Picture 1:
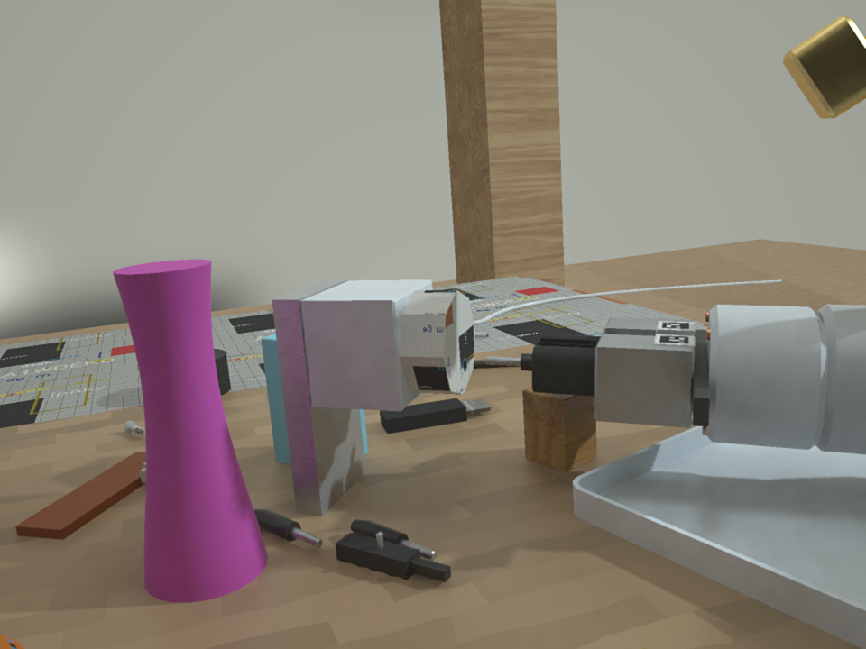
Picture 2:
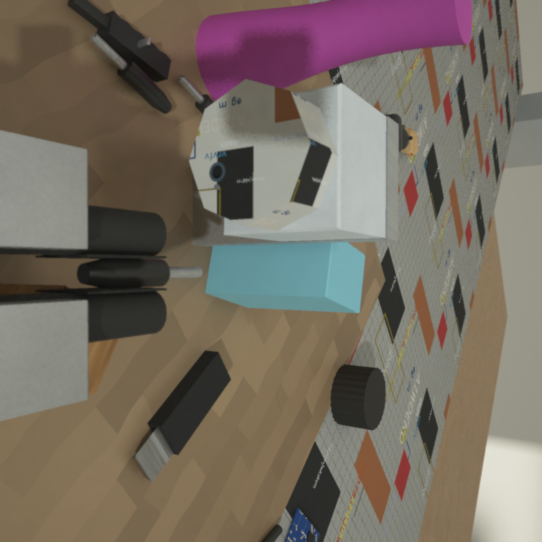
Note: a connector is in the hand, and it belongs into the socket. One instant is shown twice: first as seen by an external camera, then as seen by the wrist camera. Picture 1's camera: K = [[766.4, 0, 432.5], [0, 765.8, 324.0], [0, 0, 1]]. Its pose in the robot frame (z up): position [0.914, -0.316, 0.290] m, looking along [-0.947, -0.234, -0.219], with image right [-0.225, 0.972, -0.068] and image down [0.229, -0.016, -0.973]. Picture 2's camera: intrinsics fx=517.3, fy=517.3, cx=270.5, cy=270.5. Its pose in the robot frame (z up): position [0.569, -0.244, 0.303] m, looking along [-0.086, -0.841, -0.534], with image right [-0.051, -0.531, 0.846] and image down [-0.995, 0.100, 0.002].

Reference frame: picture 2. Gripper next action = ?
Move the connector 34 mm toward the top of the picture and 2 mm nearer to the camera. Then guide it straight in.
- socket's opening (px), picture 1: (465, 364)
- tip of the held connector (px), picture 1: (486, 360)
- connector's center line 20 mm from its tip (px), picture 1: (526, 362)
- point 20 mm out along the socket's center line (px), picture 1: (508, 365)
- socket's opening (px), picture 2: (217, 172)
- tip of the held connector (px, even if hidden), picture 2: (199, 272)
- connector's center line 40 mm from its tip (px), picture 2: (101, 273)
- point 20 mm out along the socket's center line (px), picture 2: (175, 160)
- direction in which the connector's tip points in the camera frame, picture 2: [0.56, -0.01, 0.83]
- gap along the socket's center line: 0 mm
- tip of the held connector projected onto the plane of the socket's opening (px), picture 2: (199, 272)
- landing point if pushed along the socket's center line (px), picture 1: (485, 360)

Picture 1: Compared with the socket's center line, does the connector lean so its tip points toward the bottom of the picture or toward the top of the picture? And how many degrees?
up, 2°
